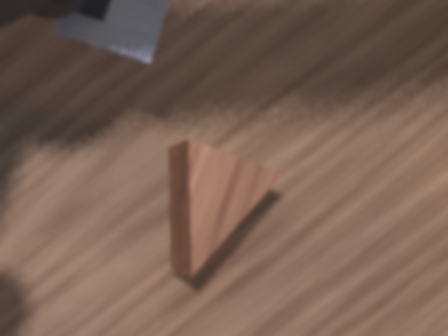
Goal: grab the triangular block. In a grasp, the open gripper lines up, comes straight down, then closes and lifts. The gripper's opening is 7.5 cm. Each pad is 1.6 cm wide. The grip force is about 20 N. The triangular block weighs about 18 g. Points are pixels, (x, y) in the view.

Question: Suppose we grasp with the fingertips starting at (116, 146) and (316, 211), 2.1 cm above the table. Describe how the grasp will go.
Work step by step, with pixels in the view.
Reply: Way in: clear.
The fingers overlap it by 1.9 cm from their tips.
Width at the pads: 3.3 cm
Once gripped, the pads press on it head-on.
Weight: about 18 g
Center of mass: (209, 198), 1.0 cm horizontally from the middle of where it's gripped
The pads can hold that.
Answer: It's held firmly, and lifts cleanly.
